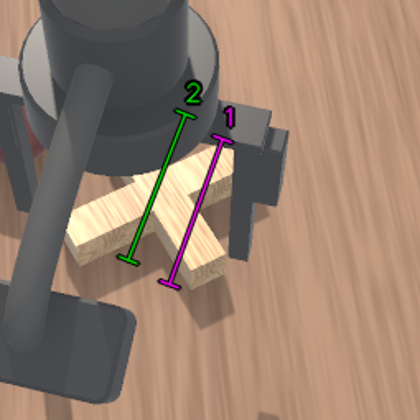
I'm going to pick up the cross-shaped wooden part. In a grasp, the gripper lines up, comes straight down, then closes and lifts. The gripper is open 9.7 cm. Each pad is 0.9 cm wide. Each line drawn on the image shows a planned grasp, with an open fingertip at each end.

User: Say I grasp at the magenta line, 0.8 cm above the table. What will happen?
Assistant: It's held firmly, and lifts cleanly.
